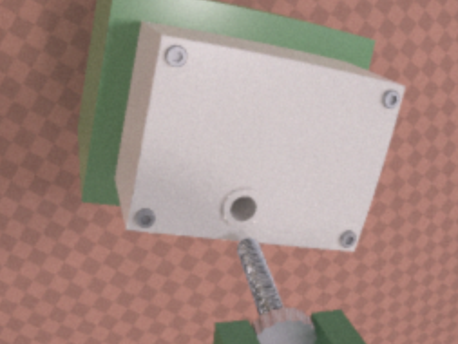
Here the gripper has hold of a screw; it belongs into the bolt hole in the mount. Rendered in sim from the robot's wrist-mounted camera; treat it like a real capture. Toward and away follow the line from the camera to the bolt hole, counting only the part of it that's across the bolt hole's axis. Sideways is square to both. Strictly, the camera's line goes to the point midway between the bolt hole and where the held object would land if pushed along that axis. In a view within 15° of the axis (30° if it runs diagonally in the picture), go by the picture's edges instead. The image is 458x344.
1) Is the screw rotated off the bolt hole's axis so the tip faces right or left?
Right
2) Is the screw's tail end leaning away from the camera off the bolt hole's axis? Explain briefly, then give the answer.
Tip at [247, 246]
30 mm back along its center line: [268, 303]
If it were straight, that would be at [276, 294]
The difference has a component of 4.5 px away from the camera
At about 2.57 px/mm, that's 4.5 / 2.57 = 1.8 mm
Its tail end leans asin(1.8 / 30) = 3° that way, so its tip points towards the camera
Answer: Yes
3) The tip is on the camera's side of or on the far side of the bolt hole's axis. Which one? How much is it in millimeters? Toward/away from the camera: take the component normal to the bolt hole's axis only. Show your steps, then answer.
Tip at [247, 246], bolt hole at [243, 208]
Gap along the axis ≈ 4.6 mm
Pushed straight in, it lands at [243, 240]
Its miss has a component of 26.3 px away from the camera
Scale that way ≈ 2.48 px/mm
Offset = 26.3 / 2.48 = 10.6 mm
Answer: 10.6 mm to the far side
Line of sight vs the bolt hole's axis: 30°
